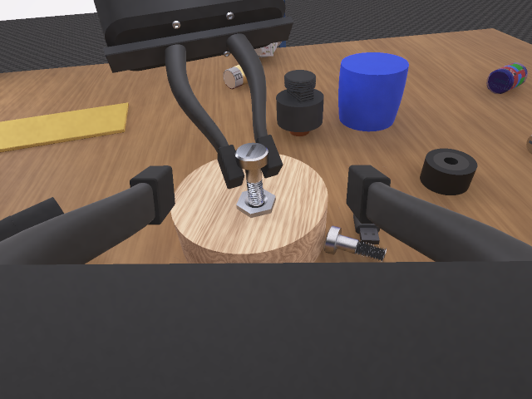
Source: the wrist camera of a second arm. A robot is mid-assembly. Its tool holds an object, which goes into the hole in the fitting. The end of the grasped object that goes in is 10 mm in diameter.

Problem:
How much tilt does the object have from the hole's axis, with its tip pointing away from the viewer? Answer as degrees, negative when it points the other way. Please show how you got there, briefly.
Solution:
Tip at [256, 201]
30 mm back along its center line: [252, 162]
If it were straight, that would be at [252, 162]
The difference has a component of 0.0 px away from the viewer
At about 0.96 px/mm, that's 0.0 / 0.96 = 0.0 mm
Its rear end leans asin(0.0 / 30) = 0° that way
So: 0
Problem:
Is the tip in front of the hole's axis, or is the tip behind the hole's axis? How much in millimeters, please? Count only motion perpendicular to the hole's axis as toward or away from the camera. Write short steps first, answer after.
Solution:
Tip at [256, 201], hole at [256, 200]
Gap along the axis ≈ 2.4 mm
Pushed straight in, it lands at [256, 204]
Its miss has a component of 4.0 px toward the viewer
Scale that way ≈ 1.0 px/mm
Offset = 4.0 / 1.0 = 4.0 mm
So: In front, 4.0 mm
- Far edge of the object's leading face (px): [255, 196]
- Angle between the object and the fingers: 55°
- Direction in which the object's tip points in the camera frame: [0.06, 0.76, 0.65]
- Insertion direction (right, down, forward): [0.06, 0.76, 0.65]
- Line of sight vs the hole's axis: 50°
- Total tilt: 0°
